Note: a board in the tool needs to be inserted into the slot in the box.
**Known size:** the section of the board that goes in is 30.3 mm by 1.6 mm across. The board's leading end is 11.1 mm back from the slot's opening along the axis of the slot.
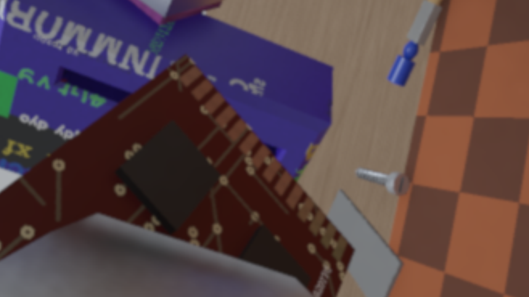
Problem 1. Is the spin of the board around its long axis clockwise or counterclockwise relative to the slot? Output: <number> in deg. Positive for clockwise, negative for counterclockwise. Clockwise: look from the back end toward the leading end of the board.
21

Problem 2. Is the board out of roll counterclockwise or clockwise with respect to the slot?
Clockwise

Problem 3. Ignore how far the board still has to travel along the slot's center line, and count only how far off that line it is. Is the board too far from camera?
No

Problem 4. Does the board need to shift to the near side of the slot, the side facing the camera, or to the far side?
far

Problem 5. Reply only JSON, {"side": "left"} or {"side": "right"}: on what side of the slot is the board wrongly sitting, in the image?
{"side": "right"}

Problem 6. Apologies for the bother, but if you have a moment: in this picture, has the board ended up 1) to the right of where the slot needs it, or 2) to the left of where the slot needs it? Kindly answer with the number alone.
1

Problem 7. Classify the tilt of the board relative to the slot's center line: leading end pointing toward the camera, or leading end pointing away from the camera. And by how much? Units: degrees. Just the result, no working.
Away, 3°

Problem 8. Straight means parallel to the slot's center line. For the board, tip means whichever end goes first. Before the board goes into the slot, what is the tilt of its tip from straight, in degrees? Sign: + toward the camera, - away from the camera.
-3°

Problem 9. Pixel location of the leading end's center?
(268, 155)

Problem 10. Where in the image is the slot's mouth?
(173, 118)

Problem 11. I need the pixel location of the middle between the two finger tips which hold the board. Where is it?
(175, 289)

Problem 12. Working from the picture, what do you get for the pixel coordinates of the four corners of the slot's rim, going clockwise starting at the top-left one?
(62, 69), (281, 152), (274, 163), (58, 83)

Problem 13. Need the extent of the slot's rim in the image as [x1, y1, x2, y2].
[58, 69, 281, 163]

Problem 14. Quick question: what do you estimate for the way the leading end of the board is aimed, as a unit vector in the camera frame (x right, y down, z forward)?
[0.32, -0.35, 0.88]

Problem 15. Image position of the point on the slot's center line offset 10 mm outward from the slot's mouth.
(153, 168)

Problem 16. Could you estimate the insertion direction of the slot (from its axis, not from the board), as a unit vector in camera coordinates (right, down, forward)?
[0.04, -0.49, 0.87]

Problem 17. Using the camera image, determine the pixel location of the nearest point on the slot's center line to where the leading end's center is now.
(150, 175)

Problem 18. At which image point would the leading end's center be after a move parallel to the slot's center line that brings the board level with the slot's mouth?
(276, 99)
